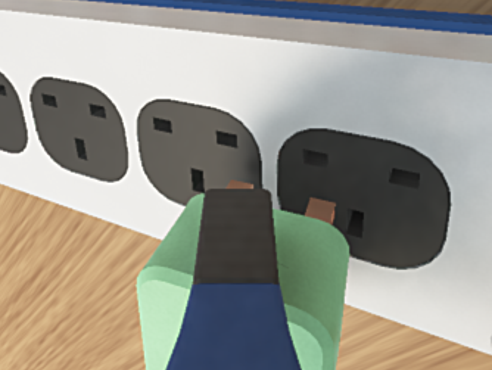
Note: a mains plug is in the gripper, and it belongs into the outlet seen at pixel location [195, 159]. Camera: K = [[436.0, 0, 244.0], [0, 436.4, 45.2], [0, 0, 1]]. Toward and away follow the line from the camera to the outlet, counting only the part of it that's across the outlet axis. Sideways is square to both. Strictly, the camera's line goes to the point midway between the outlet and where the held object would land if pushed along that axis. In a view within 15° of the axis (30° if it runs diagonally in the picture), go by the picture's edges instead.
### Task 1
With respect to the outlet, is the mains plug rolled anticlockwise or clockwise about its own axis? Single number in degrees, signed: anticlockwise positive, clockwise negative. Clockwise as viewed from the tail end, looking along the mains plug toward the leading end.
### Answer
-2.4

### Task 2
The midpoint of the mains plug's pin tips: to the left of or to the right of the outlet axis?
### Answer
Right

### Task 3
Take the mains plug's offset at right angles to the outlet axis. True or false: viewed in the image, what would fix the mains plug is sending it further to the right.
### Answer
False

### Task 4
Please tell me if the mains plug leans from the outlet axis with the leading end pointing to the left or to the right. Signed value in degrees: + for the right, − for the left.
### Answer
-4.9

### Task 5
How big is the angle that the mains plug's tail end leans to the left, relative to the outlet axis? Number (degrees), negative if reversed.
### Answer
-4.9

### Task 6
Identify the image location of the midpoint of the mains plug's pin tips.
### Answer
[280, 224]

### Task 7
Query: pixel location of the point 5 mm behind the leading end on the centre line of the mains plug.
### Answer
[275, 237]

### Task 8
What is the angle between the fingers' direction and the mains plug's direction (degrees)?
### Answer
19.4°

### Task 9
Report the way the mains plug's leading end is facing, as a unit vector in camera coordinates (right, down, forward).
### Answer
[0.33, -0.33, 0.88]

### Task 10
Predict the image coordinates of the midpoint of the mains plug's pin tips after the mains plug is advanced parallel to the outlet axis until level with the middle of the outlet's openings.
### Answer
[285, 214]

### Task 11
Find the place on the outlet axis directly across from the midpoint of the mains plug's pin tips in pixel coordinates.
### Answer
[188, 167]

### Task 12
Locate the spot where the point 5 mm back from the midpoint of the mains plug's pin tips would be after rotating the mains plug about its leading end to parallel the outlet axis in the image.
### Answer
[273, 236]
